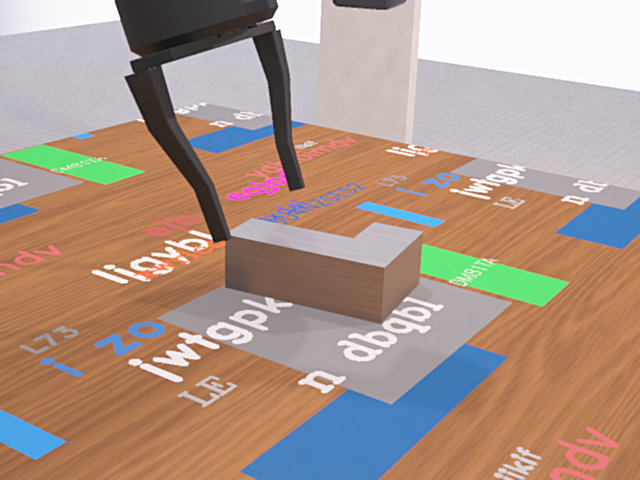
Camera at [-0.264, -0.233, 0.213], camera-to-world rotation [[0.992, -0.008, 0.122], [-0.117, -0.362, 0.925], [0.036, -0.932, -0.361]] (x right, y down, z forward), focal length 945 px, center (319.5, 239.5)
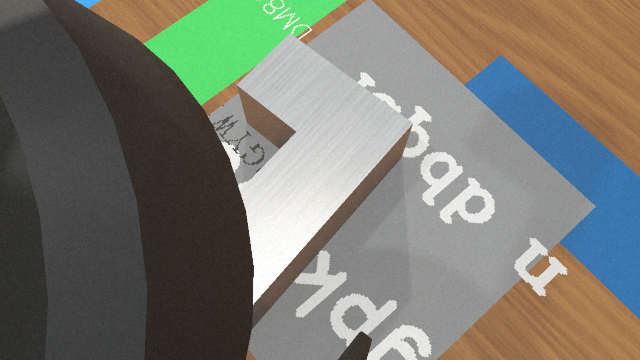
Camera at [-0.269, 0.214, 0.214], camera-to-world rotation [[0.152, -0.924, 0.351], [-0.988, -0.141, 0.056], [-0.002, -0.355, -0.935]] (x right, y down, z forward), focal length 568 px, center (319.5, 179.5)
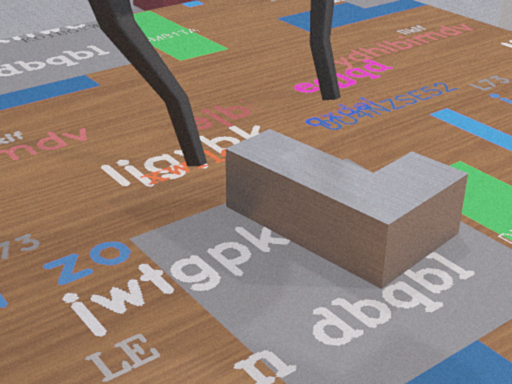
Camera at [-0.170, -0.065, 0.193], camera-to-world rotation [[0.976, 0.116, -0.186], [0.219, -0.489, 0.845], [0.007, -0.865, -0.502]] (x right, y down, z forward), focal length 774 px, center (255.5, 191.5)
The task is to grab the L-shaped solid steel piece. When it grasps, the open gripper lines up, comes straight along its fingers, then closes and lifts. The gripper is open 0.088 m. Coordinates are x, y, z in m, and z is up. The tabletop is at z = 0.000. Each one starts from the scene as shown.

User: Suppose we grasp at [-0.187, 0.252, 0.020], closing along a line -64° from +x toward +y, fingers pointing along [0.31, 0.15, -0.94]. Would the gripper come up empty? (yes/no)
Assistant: yes

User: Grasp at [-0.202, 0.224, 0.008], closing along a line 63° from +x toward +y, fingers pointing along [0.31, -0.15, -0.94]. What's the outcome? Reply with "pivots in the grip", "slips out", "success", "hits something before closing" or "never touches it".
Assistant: success

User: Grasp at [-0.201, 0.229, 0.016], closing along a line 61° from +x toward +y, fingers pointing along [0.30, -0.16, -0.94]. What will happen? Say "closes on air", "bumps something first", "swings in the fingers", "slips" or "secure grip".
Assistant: secure grip

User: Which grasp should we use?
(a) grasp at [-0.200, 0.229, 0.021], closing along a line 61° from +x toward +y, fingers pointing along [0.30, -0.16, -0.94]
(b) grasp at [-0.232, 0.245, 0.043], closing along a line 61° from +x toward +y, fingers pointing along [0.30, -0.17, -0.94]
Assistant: (a)
